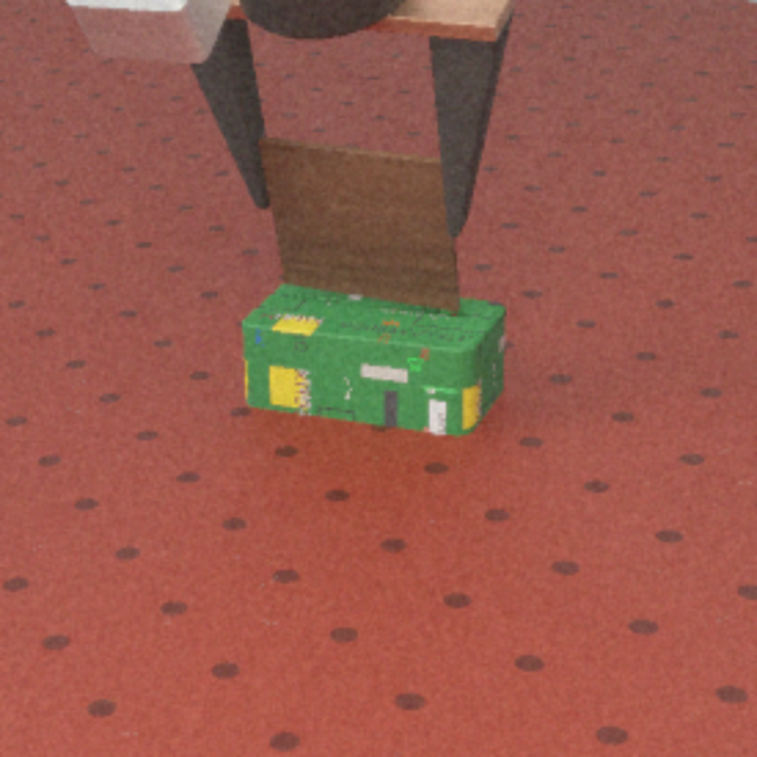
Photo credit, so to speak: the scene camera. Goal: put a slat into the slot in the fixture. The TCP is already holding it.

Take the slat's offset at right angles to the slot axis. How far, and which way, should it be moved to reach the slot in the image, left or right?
3.7 mm right
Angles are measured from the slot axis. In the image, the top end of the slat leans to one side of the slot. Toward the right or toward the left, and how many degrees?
Toward the left, 5°
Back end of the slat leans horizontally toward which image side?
Left
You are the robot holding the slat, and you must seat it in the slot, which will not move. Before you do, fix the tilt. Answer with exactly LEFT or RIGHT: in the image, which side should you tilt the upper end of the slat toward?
RIGHT
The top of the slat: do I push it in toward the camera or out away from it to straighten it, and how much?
Out away from the camera, 21 degrees
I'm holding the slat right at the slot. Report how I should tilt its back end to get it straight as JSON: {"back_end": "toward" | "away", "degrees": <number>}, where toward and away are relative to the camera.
{"back_end": "away", "degrees": 21}
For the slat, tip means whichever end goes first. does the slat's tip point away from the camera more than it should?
yes
